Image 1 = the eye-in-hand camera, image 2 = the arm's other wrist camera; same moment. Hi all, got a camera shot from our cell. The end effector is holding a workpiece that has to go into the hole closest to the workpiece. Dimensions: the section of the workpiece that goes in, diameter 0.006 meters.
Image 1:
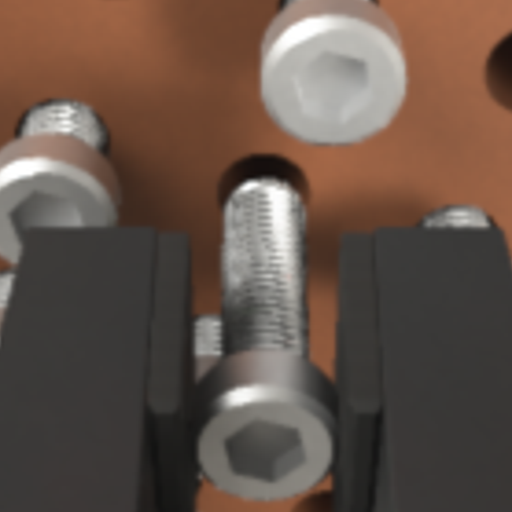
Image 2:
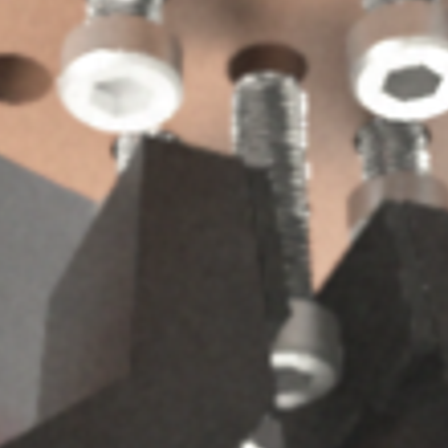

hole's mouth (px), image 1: (263, 193)
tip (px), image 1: (265, 212)
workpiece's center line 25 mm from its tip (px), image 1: (265, 429)
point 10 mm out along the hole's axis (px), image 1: (263, 268)
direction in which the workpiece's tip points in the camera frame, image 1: [0.00, -0.64, 0.77]
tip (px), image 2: (266, 93)
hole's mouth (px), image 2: (266, 69)
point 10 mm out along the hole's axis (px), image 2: (270, 165)
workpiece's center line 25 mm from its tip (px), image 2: (277, 356)
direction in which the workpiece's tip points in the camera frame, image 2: [-0.02, -0.66, 0.75]
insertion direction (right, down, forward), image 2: [-0.02, -0.66, 0.75]
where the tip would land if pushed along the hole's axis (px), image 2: (265, 68)
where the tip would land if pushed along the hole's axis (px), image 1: (265, 194)
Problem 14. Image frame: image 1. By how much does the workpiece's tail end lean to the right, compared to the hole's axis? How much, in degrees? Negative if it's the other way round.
0
